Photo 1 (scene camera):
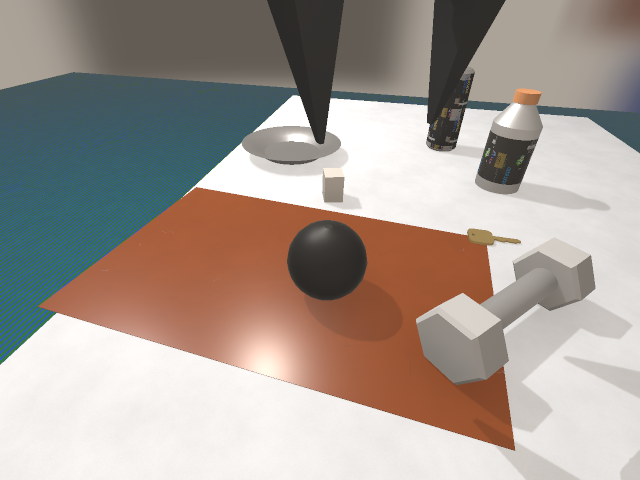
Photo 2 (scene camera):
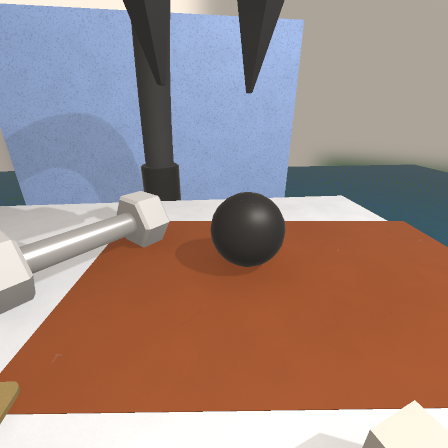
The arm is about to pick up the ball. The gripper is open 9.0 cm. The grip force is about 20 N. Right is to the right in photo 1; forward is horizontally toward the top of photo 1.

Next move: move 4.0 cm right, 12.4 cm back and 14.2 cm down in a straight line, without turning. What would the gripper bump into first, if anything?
The dumbbell
